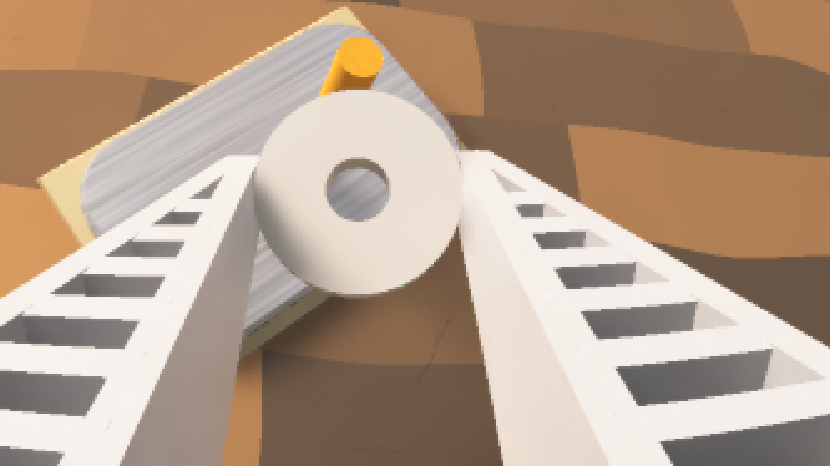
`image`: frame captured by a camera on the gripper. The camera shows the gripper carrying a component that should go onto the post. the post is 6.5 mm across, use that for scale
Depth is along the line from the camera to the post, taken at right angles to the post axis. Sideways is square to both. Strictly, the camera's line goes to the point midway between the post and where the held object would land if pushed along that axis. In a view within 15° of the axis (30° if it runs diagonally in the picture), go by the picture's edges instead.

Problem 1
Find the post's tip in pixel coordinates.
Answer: x=360, y=56
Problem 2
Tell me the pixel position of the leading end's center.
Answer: x=358, y=198
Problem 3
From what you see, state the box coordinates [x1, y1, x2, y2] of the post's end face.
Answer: [338, 36, 383, 76]
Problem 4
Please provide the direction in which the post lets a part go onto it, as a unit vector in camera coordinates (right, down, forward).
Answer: [-0.21, 0.49, 0.84]
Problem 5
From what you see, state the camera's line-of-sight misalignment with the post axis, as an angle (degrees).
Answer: 34.0 deg
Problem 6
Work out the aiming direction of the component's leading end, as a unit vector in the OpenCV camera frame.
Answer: [0.04, 0.34, 0.94]
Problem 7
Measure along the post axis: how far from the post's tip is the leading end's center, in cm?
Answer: 0.63 cm
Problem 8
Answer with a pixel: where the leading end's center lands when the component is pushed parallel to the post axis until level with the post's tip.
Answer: x=346, y=216
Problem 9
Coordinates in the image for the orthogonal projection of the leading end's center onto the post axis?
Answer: x=372, y=32
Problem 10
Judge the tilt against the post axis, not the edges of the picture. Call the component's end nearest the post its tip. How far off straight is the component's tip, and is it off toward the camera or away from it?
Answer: 15.8°, away from the camera
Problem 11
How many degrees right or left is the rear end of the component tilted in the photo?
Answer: 7.9° left.
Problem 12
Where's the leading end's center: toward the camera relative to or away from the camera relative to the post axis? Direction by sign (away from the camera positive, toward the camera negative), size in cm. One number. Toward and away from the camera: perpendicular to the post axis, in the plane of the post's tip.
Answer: -2.22
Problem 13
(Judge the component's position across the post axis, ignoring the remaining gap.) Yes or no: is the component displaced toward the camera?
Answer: Yes
